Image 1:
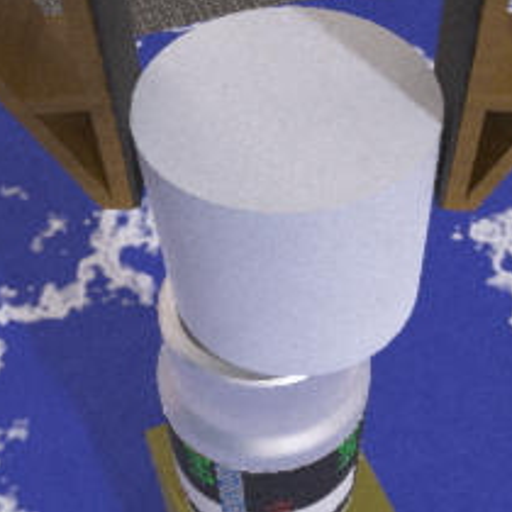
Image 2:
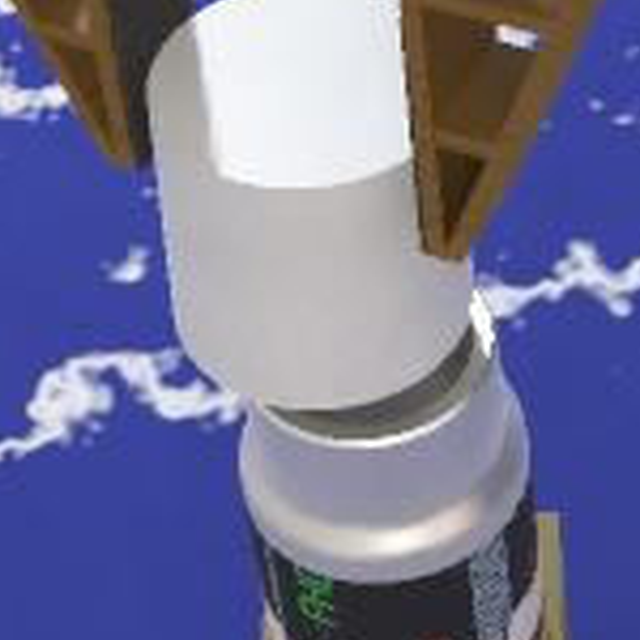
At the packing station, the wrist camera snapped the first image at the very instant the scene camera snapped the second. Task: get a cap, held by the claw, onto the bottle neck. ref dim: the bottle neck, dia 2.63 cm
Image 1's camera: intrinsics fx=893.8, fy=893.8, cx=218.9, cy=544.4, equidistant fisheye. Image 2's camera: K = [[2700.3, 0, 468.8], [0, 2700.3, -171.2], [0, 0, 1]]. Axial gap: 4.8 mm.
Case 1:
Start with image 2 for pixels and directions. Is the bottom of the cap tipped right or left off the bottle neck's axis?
Left

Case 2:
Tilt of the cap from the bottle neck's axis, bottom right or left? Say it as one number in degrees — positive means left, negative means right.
3

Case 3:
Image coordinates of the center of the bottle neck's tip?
[367, 342]

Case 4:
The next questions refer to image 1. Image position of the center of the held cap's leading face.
[294, 272]

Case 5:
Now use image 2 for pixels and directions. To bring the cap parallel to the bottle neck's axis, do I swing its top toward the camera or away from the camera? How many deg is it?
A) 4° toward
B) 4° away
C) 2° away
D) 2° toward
D

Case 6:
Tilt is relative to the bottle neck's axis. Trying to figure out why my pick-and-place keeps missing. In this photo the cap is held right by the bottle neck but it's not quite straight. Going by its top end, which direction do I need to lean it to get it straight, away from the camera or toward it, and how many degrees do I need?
Toward the camera, 2°

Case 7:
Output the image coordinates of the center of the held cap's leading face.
[324, 299]

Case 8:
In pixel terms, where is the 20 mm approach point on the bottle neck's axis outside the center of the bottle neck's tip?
[347, 202]

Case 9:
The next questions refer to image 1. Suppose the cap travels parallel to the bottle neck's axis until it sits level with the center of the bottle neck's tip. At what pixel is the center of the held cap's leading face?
[294, 296]

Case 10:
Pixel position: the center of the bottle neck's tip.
[260, 297]

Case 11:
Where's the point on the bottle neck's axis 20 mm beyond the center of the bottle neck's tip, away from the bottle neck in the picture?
[255, 186]

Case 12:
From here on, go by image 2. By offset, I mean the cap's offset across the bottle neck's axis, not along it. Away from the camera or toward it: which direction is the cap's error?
Away from the camera.

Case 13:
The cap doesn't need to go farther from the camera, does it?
No, it doesn't.

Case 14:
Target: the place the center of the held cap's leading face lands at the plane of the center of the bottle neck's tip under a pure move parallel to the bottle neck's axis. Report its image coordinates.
[329, 332]

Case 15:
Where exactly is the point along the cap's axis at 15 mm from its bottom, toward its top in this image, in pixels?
[315, 189]

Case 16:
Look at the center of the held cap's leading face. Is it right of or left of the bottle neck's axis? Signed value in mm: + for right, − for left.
-3.7
